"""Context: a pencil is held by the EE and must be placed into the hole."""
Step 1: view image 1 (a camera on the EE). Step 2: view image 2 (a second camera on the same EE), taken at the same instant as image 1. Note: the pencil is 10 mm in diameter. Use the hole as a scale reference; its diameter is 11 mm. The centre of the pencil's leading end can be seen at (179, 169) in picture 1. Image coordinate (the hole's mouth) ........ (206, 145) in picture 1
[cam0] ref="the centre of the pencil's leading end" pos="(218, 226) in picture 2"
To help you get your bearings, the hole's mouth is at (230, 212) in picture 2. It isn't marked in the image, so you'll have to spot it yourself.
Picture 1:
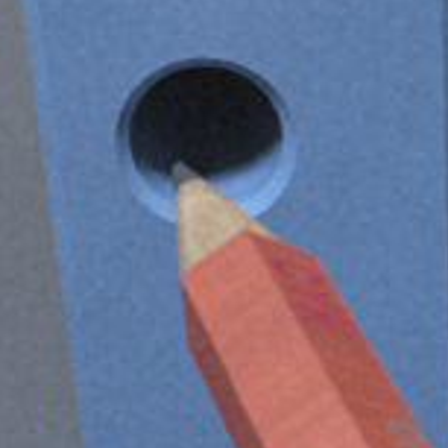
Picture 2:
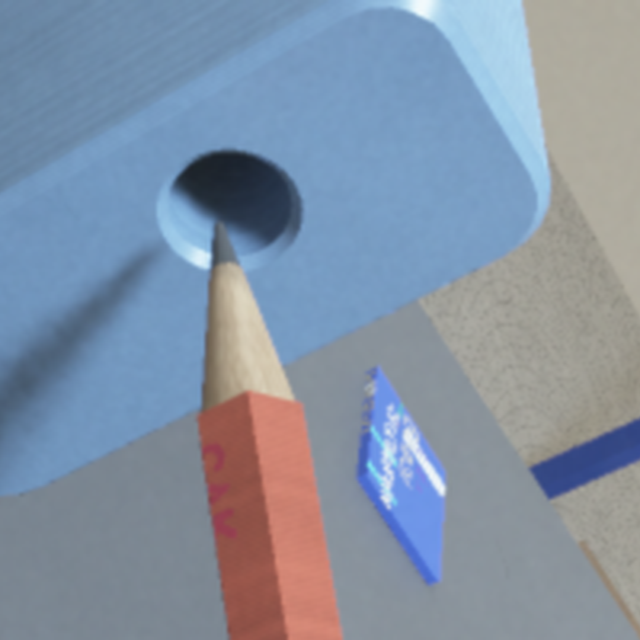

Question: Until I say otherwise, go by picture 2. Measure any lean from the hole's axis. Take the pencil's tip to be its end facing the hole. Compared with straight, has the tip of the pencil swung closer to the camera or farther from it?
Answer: closer
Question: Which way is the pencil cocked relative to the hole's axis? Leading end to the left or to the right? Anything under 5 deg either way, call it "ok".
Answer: Left
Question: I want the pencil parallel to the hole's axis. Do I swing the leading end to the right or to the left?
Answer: Right
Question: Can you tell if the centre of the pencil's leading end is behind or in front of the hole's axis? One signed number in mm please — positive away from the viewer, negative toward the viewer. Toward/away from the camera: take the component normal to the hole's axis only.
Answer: -1.7
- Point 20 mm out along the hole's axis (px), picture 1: (212, 270)
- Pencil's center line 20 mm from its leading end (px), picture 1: (246, 294)
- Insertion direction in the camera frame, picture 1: [-0.12, -0.60, 0.79]
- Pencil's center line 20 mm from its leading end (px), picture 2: (249, 418)
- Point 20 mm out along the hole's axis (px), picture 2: (235, 371)
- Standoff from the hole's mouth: 3.9 mm
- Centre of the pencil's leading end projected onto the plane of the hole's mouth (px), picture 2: (217, 196)
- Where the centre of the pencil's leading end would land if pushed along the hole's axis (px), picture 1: (179, 146)
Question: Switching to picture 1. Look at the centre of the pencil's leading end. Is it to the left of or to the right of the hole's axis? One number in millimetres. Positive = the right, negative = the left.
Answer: -2.0
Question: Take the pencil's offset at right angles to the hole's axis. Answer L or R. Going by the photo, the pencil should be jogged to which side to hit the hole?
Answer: R
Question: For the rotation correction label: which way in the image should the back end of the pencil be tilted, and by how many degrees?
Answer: Left, 12°
